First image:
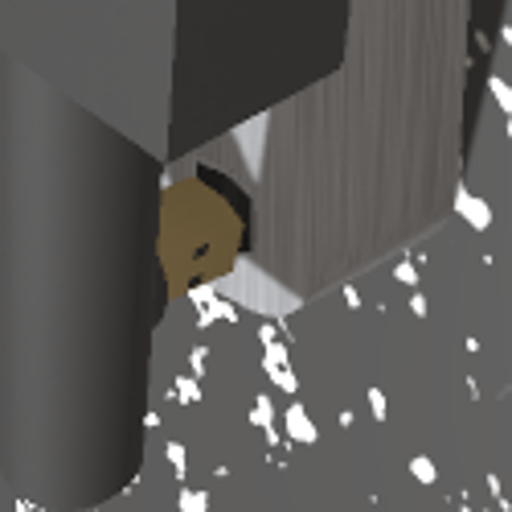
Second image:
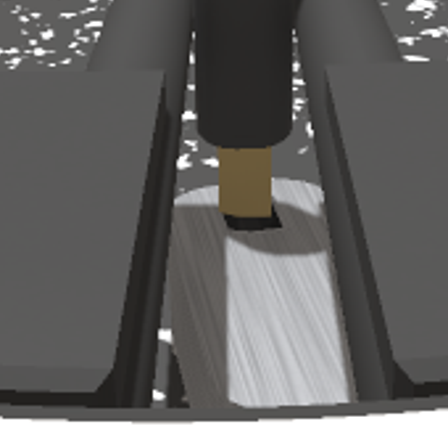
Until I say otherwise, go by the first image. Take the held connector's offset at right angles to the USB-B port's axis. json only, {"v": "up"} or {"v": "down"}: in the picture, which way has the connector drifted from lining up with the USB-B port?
{"v": "down"}
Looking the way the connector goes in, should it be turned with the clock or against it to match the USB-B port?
Against it
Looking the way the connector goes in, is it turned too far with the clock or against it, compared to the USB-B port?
With it
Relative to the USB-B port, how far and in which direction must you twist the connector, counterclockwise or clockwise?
Twist it 11° counterclockwise.
